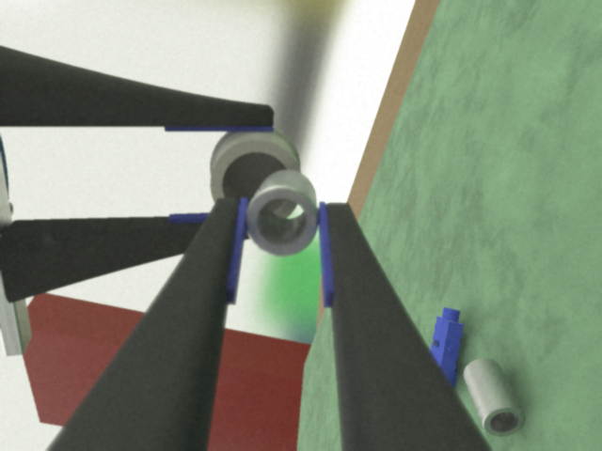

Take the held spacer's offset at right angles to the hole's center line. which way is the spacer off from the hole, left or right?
right
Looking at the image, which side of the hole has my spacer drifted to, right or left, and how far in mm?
Right, 8.6 mm
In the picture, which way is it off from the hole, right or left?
right
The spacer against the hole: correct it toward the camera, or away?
toward the camera
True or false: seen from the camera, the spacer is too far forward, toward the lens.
False
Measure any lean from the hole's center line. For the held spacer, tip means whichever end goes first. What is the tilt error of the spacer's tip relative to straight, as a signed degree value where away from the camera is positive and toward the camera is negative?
+8°
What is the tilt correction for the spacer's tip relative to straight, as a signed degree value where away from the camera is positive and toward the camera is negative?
-8°
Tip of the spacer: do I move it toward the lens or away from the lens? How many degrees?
Toward the lens, 8°
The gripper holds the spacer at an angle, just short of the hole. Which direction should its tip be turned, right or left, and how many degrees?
Left, 6 degrees
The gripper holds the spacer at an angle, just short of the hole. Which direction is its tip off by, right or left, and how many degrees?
Right, 6 degrees
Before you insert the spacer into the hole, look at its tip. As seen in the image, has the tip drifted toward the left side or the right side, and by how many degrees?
The right side, 6 degrees
